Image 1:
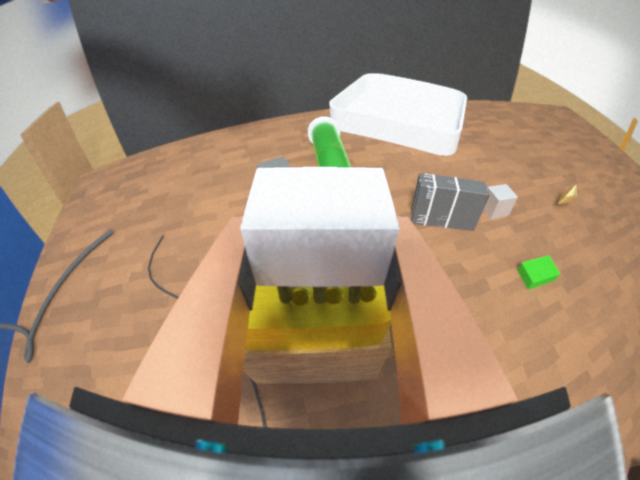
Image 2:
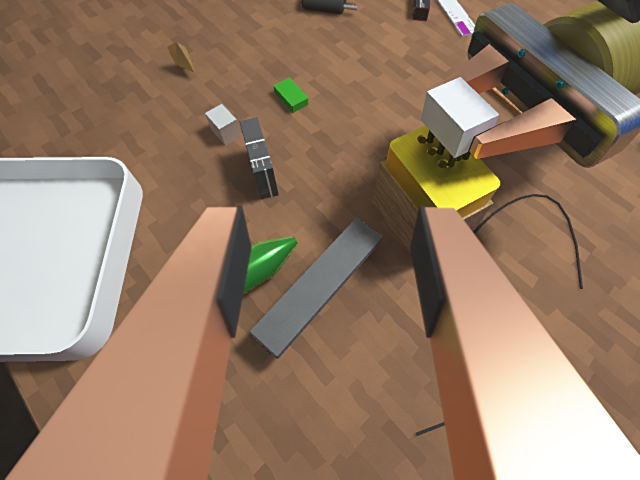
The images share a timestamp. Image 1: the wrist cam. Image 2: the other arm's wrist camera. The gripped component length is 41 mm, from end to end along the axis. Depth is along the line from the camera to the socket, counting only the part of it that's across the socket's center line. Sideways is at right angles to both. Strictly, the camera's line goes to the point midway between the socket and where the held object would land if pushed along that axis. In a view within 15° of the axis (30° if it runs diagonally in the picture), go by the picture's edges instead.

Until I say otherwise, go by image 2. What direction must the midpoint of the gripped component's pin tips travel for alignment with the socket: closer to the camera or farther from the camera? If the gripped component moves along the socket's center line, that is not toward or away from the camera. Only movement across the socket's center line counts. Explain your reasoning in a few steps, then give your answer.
Image 2: bottom at [447, 148], socket at [439, 147]
Image 1: bottom at [319, 284], socket at [332, 281]
Let g be the gap along the axis, d the offset away from image 2's camera, and s the offset to the right in image 2
s ≈ 5.0 mm
In image 2 it looks 0.9 mm out along the axis: 0.66 g + 0.75 d - 0.01 s = 0.9
In image 1 it looks -0.9 mm out along the axis: 0.54 g - 0.67 d - 0.51 s = -0.9
Solving: g = 2.2 mm, d = -0.7 mm
So: farther
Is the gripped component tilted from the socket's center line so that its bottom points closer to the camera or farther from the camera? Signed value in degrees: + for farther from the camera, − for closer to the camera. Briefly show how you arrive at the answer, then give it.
Bottom at [447, 148]
30 mm back along its center line: [457, 116]
If it were straight, that would be at [460, 117]
The difference has a component of 0.2 px farther from the camera
At about 1.21 px/mm, that's 0.2 / 1.21 = 0.2 mm
Its back end leans asin(0.2 / 30) = 0° that way
So: 0
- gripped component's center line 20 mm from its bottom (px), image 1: [319, 247]
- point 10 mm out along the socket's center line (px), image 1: [331, 265]
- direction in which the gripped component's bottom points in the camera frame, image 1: [0.00, 0.68, 0.74]
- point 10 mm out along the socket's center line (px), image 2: [443, 138]
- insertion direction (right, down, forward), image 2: [0.00, 0.44, 0.90]
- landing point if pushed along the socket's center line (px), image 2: [446, 151]
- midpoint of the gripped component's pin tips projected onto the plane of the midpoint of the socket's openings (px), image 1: [320, 287]
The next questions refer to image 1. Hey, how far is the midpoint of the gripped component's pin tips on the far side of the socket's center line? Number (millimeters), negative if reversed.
-2.3
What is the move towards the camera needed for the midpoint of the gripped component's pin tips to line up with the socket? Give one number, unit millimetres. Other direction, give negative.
-2.3
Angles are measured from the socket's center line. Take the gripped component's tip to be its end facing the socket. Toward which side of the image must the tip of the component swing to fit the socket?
Right
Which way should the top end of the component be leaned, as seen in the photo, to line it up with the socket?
Left
